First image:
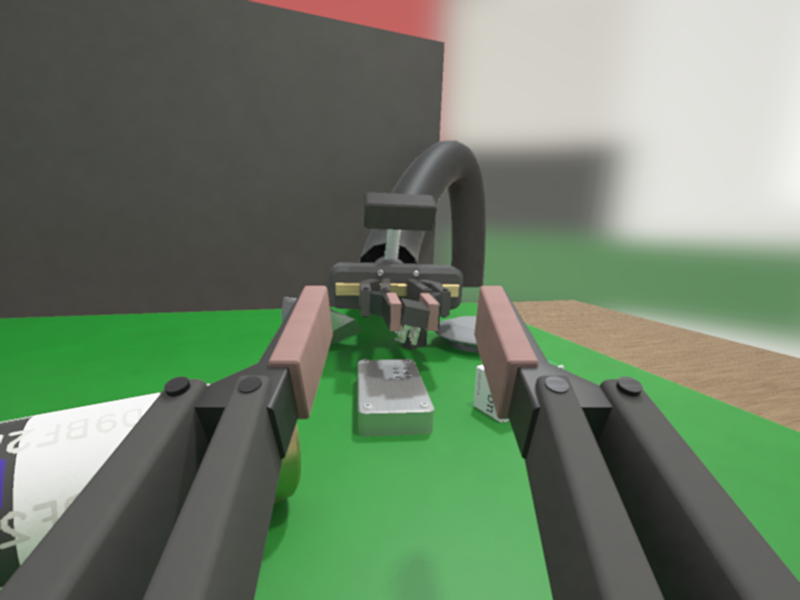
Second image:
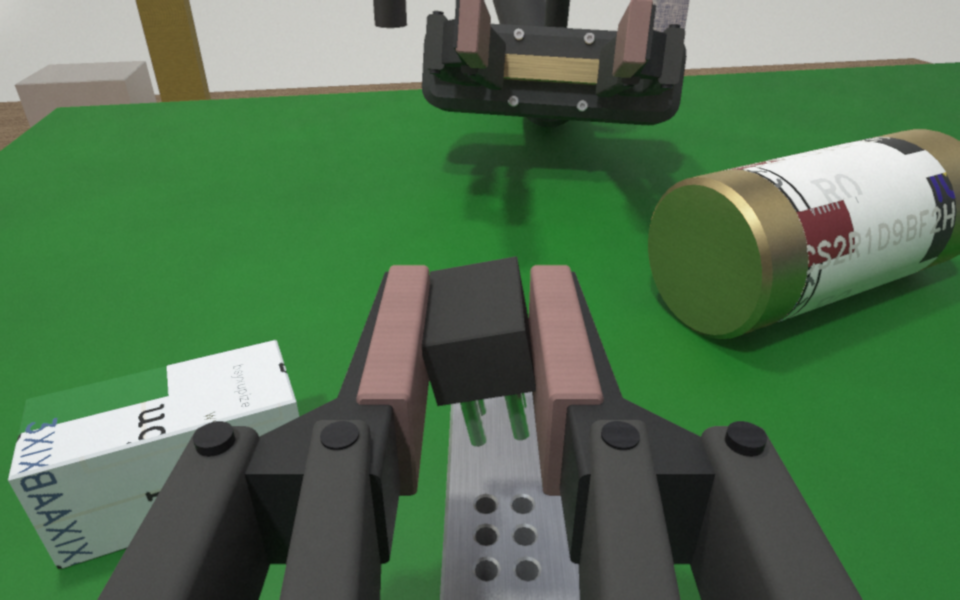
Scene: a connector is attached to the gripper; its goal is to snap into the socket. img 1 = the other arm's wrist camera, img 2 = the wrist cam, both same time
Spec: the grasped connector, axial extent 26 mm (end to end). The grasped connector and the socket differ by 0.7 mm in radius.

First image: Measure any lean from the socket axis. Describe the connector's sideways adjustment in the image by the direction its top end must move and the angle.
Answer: Left, 11°
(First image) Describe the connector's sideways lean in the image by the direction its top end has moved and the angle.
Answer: Right, 11°
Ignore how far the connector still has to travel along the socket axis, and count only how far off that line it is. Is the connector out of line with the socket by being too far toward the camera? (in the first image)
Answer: Yes
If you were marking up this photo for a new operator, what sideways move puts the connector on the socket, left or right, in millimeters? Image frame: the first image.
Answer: Left, 3 mm
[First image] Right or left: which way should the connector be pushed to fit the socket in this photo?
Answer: It should be pushed to the left.
